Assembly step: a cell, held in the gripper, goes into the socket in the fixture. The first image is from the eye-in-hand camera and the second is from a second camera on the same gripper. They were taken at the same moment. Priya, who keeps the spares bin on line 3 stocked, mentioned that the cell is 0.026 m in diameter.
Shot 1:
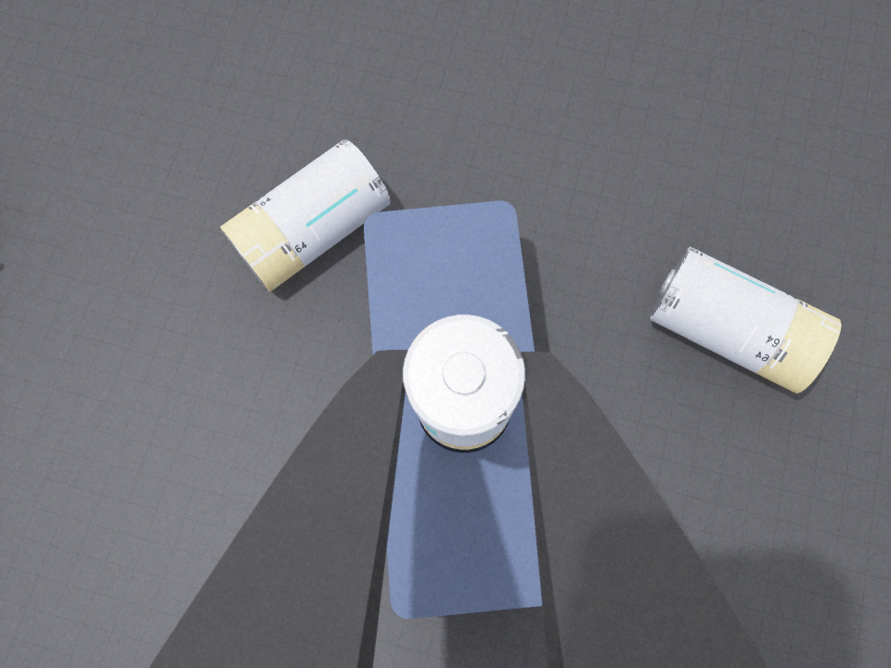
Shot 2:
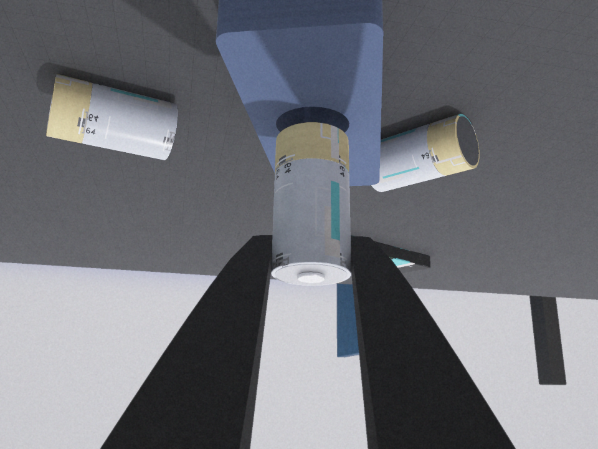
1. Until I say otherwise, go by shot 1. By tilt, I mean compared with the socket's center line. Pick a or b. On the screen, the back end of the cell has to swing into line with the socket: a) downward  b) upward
b
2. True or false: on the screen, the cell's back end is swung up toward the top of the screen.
False
